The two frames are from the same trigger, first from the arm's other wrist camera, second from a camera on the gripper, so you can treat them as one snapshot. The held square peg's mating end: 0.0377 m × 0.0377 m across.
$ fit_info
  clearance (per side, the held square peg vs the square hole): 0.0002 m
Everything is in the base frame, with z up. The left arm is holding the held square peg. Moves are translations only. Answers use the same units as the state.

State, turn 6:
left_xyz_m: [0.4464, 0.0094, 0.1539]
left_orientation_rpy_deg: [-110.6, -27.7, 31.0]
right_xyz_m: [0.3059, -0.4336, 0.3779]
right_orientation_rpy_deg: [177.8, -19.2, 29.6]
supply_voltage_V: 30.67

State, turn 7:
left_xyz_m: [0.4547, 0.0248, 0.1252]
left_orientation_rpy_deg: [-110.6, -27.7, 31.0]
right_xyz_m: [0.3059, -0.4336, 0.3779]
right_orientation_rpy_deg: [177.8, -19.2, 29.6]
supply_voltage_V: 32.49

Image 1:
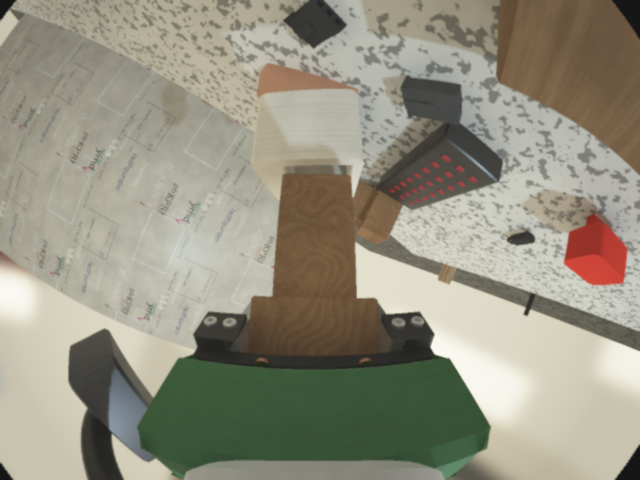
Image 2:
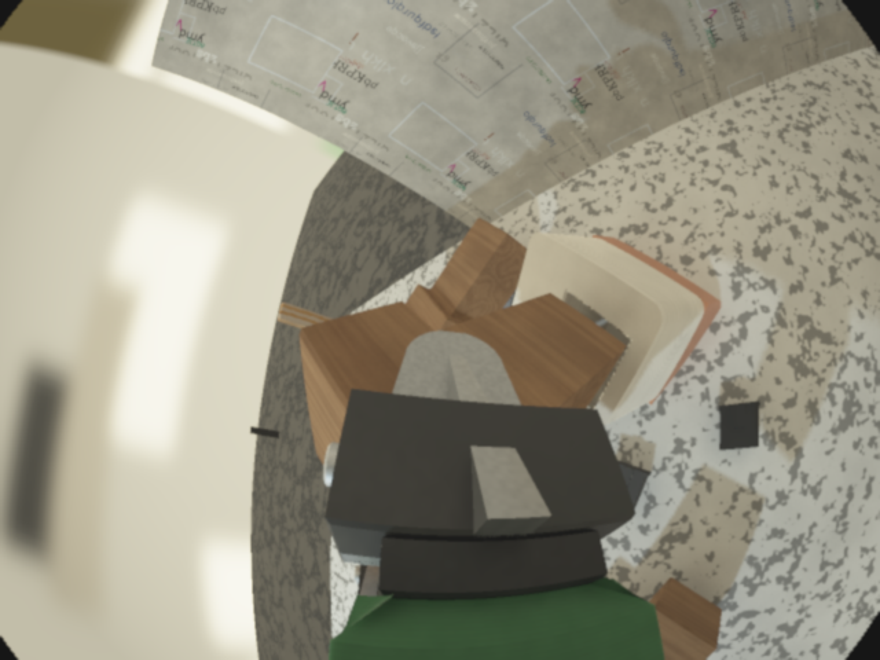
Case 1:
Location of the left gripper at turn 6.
[0.4464, 0.0094, 0.1539]
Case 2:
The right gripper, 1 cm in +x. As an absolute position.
[0.3159, -0.4336, 0.3779]
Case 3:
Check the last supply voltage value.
32.49 V
